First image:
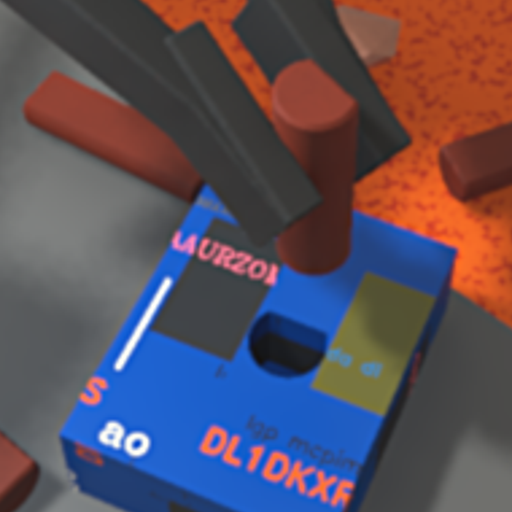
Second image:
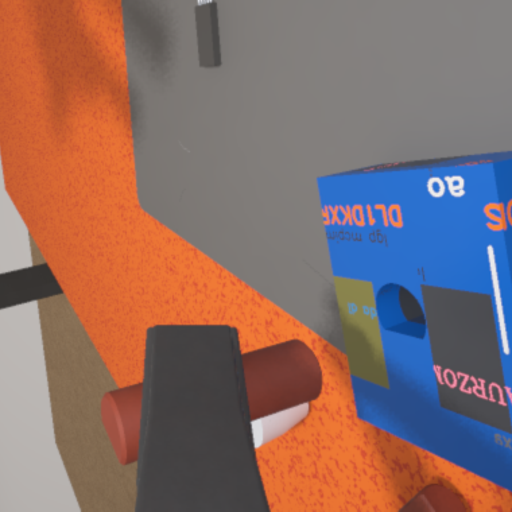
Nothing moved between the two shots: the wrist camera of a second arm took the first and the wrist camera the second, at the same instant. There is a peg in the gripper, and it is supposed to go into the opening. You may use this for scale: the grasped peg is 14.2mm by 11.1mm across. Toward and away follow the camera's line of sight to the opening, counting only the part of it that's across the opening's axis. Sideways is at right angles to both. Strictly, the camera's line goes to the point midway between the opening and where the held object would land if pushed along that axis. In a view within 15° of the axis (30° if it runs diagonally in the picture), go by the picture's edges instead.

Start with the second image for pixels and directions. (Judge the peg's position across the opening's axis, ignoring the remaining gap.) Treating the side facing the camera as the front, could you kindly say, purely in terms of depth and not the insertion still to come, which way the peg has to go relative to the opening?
Toward the front
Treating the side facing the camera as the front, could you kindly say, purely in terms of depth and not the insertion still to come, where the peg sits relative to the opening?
Behind it
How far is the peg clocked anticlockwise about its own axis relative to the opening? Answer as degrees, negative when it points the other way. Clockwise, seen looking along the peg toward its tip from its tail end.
-27
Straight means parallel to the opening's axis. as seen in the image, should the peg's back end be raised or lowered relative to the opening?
it should be lowered.
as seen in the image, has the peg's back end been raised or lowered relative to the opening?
it's been raised.
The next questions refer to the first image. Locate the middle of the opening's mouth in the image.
(288, 341)
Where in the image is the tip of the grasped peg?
(313, 244)
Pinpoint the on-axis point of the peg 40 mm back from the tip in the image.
(315, 120)
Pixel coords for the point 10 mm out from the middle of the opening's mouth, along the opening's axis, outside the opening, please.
(288, 315)
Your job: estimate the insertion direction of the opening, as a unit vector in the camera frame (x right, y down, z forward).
[-0.02, 0.62, 0.78]
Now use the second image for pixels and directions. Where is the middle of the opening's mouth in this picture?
(399, 314)
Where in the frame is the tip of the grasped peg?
(305, 368)
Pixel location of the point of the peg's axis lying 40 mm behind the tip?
(147, 417)
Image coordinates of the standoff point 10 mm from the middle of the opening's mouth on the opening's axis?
(369, 325)
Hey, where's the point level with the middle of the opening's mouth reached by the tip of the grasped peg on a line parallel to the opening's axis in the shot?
(395, 333)
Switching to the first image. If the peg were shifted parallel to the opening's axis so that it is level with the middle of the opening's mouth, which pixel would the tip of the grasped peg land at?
(309, 324)
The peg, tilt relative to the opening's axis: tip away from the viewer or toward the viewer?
Away
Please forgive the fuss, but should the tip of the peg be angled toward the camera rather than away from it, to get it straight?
Yes
